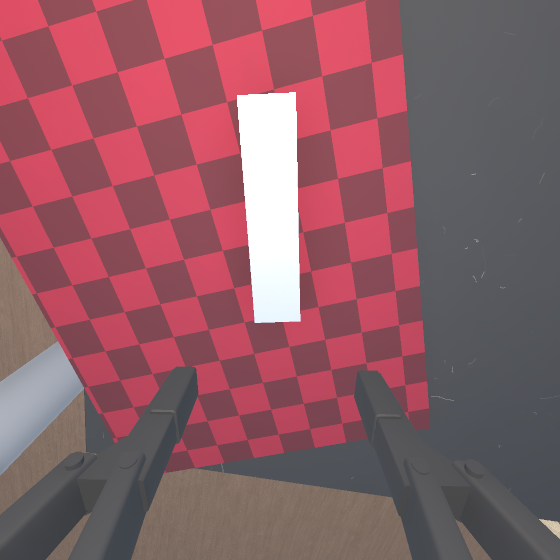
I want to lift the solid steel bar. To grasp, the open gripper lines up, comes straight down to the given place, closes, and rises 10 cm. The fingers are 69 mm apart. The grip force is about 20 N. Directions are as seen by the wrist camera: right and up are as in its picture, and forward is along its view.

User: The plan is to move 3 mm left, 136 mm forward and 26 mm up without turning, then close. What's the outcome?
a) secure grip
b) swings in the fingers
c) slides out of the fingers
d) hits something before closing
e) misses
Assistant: b

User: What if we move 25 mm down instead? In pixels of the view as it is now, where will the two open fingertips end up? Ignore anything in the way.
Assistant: (197, 439) and (355, 442)

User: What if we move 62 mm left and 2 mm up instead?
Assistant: (55, 376) and (213, 379)

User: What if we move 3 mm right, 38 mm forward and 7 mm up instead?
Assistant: (221, 344) and (341, 347)

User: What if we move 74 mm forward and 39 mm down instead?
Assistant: (228, 398) and (326, 400)

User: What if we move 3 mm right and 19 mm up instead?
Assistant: (203, 337) and (361, 340)

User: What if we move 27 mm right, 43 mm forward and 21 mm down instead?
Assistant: (264, 390) and (380, 392)

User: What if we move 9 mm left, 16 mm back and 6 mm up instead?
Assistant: (162, 381) and (343, 385)

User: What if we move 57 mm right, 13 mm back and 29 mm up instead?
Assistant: (334, 320) and (510, 323)
